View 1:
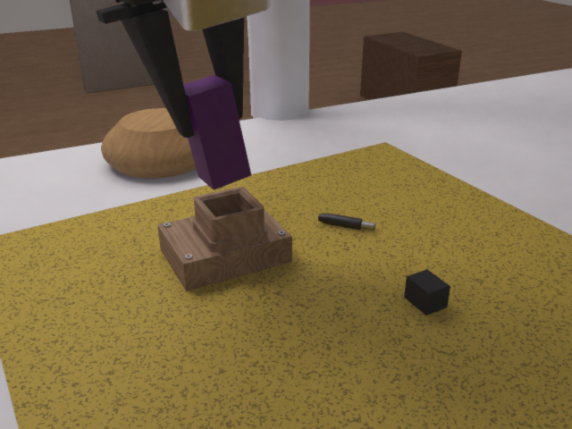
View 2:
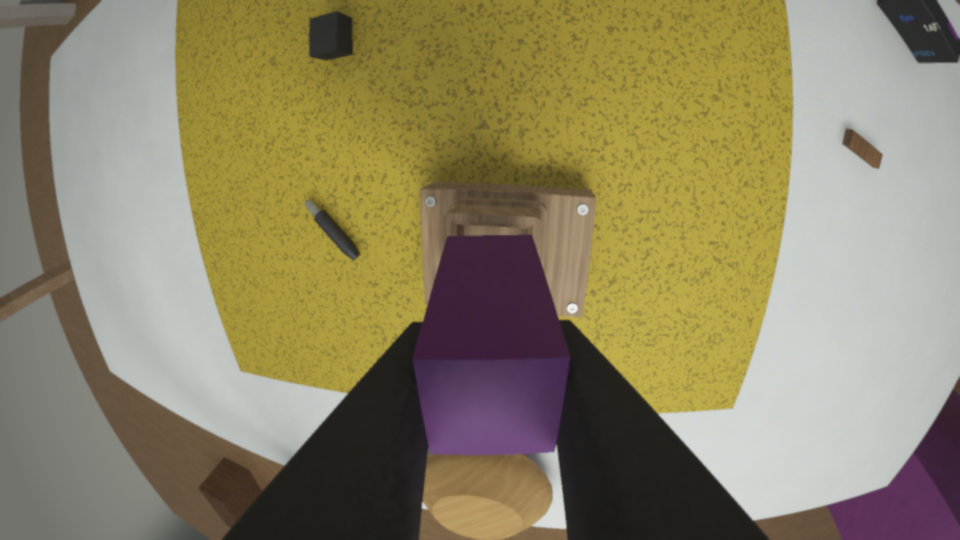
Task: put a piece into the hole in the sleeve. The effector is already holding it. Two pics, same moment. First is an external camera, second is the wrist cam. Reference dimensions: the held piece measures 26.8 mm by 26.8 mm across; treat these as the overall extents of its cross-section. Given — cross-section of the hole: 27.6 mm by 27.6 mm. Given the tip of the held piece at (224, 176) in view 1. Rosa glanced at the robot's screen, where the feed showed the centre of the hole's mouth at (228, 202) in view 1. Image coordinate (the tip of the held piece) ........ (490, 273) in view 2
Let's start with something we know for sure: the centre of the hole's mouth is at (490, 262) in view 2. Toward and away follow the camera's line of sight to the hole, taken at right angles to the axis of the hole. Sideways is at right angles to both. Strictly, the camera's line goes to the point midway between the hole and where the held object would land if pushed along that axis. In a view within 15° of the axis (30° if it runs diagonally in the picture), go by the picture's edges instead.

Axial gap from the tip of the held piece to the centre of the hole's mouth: 21.7 mm
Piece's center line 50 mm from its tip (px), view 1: (206, 103)
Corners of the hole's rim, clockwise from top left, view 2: (455, 225), (527, 229), (523, 296), (456, 291)
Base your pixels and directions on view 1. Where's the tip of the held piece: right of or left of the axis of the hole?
Left
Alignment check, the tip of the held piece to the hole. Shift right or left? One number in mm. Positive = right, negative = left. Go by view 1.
1.5
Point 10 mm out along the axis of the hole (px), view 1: (227, 189)
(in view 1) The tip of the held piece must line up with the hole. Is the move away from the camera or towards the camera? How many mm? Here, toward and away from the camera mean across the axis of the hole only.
Away, 5.0 mm
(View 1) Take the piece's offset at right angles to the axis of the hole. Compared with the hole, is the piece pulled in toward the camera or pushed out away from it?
Pulled in
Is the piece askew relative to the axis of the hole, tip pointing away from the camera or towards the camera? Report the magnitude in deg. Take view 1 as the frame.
Away, 0.1 deg
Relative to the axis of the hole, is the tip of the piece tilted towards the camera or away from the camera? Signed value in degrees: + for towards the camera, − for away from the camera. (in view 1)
-0.1
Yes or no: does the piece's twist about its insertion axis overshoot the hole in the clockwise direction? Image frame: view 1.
No
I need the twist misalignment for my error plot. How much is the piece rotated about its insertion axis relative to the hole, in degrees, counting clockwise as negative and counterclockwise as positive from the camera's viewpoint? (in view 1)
1.6°
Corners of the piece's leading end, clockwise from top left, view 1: (198, 176), (234, 163), (251, 175), (213, 190)
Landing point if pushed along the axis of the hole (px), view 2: (498, 252)
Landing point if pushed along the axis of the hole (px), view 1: (226, 206)
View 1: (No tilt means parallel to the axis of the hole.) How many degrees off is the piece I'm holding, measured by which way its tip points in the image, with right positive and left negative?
9.9°
